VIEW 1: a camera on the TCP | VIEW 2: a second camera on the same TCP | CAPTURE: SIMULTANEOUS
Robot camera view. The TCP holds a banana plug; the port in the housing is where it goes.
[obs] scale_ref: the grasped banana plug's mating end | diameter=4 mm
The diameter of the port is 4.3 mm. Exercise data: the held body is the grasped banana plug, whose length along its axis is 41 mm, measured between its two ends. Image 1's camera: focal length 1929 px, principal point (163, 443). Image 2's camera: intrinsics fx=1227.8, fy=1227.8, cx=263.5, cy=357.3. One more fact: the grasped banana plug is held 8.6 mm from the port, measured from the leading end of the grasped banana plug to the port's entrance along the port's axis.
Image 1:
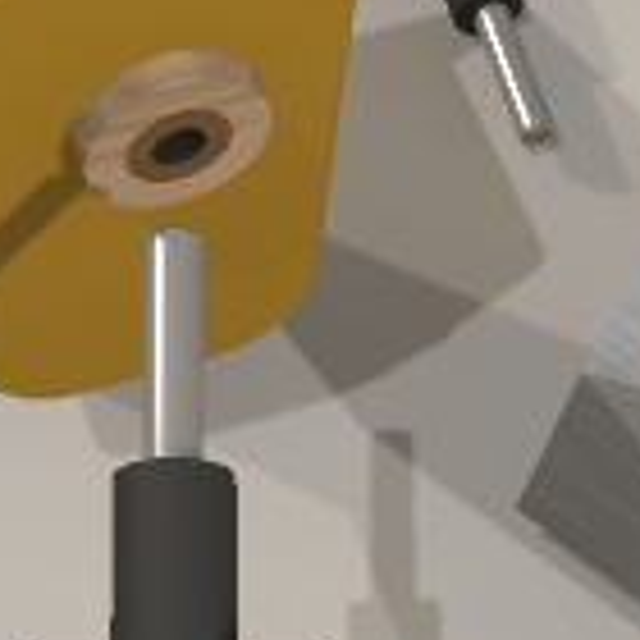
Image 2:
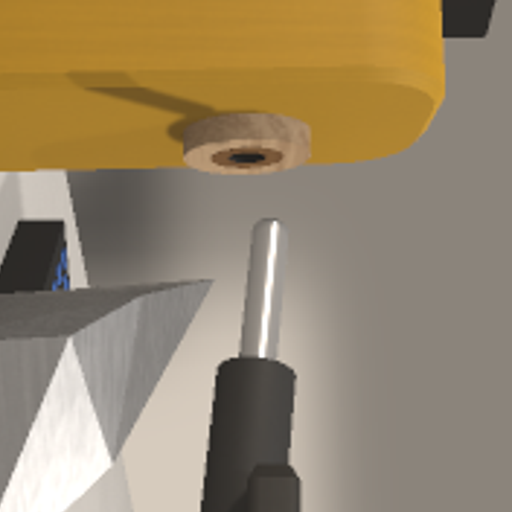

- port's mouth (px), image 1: (179, 146)
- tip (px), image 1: (173, 234)
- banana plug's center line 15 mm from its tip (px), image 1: (174, 435)
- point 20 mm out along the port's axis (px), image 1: (270, 372)
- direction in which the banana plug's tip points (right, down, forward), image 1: [0.00, -0.94, 0.34]
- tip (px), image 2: (271, 224)
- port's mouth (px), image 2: (247, 157)
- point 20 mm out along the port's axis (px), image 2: (253, 332)
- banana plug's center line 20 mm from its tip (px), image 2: (254, 391)
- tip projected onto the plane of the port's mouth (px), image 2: (268, 149)
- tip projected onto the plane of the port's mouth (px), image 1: (136, 138)
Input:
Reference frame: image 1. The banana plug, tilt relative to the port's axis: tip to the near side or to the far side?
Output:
near side
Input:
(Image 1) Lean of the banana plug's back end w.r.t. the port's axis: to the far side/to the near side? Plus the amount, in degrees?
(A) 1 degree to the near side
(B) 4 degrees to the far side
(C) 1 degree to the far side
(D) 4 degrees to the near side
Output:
B
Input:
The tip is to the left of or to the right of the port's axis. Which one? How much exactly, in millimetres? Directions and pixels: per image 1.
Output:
3 mm left
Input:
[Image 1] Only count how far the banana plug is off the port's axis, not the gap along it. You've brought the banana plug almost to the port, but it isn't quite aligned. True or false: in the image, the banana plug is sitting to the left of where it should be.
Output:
True
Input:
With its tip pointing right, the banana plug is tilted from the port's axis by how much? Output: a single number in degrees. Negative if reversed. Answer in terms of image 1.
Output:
19
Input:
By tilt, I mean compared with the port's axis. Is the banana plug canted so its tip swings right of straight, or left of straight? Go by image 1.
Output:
Right
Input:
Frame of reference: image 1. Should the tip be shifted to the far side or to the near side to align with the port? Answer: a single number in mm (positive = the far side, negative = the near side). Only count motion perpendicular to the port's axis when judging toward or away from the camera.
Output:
3
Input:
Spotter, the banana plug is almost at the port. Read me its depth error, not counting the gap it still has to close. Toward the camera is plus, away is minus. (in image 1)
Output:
+3 mm
